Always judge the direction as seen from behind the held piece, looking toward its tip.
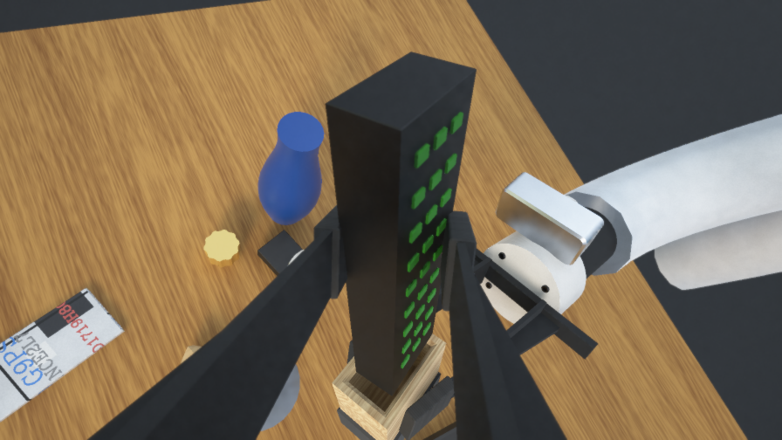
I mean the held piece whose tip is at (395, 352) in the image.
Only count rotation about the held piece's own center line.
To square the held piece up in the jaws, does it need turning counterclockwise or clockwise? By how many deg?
Counterclockwise, 26°
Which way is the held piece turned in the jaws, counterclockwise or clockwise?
Clockwise
